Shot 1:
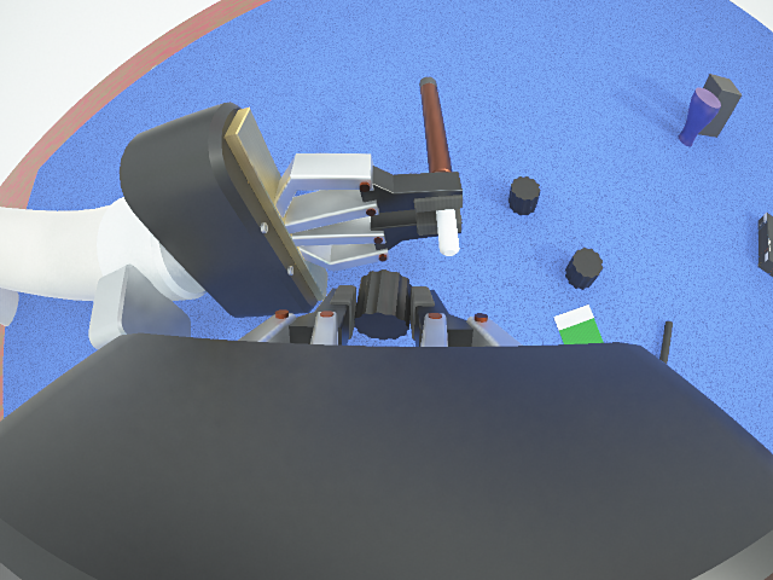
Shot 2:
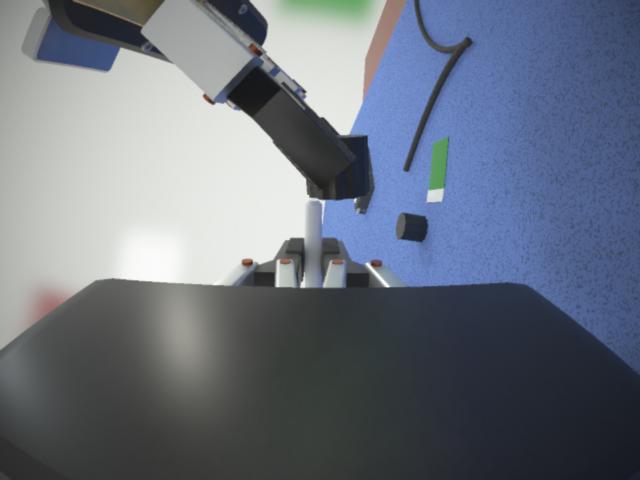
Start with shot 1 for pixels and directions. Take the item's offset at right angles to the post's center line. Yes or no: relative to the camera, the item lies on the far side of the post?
Yes

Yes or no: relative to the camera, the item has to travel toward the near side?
Yes

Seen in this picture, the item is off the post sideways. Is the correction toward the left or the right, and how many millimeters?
Toward the right, 28.0 mm

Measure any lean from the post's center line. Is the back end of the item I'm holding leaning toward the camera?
Yes.

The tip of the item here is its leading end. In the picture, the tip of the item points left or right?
right

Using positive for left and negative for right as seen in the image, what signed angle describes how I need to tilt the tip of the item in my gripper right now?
4°
